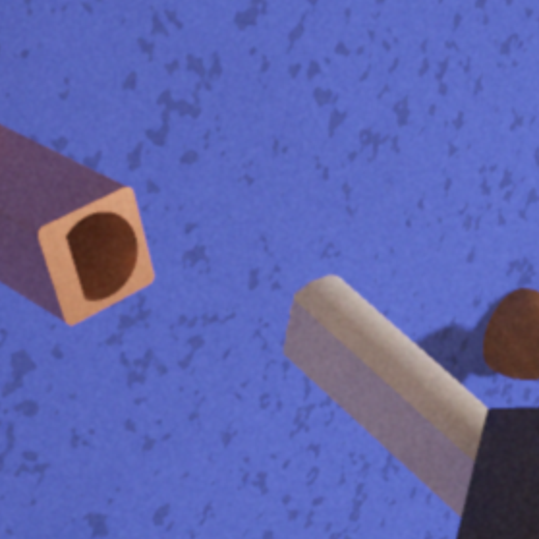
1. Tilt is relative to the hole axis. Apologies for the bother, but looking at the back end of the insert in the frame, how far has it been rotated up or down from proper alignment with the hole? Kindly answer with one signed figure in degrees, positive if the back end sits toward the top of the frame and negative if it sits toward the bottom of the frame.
-13°
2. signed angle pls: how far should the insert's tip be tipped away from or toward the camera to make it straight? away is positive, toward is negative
+15°
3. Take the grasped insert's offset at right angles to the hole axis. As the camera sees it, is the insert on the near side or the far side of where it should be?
the near side
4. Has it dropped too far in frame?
No
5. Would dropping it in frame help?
Yes
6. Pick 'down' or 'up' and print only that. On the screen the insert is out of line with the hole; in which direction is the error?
up
